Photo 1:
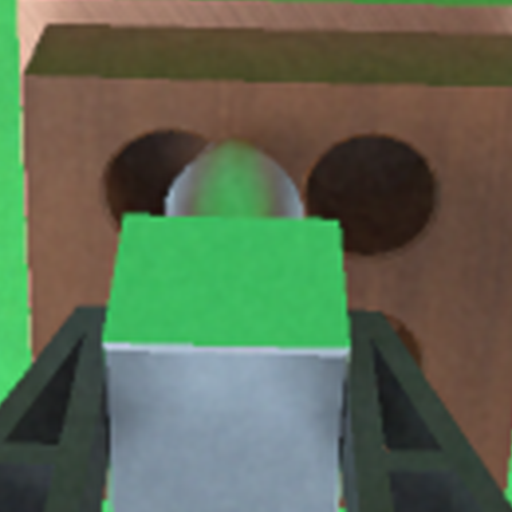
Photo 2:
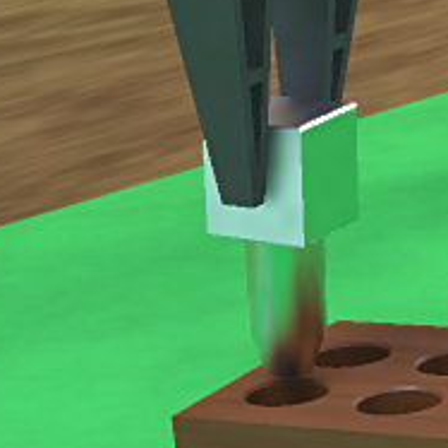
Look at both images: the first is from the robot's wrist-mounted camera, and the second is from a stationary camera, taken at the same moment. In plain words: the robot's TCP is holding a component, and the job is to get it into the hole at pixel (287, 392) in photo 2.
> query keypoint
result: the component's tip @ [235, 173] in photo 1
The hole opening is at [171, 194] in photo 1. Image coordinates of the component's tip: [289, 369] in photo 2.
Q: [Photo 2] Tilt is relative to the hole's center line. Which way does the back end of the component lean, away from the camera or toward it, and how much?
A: Toward the camera, 3 degrees.

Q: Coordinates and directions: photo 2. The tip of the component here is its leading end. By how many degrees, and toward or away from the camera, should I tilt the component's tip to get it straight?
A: 3 degrees, toward the camera.

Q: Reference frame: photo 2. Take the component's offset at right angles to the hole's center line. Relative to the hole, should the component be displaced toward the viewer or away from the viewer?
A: Toward the viewer

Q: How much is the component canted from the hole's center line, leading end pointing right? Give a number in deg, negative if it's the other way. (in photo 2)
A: -4

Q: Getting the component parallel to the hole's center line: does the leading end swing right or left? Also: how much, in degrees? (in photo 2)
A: 4 degrees right

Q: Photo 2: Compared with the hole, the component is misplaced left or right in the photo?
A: Right

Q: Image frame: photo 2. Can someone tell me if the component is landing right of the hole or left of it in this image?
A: It's landing right of it.
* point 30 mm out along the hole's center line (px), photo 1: [156, 298]
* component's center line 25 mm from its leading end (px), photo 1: [231, 272]
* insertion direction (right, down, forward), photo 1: [0.01, -0.27, 0.96]
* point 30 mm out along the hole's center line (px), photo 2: [272, 257]
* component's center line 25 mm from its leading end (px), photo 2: [285, 259]
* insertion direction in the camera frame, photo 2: [0.09, 0.95, 0.30]
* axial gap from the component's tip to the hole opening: 0.0022 m
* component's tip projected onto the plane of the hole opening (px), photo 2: [290, 378]
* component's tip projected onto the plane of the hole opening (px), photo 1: [235, 166]
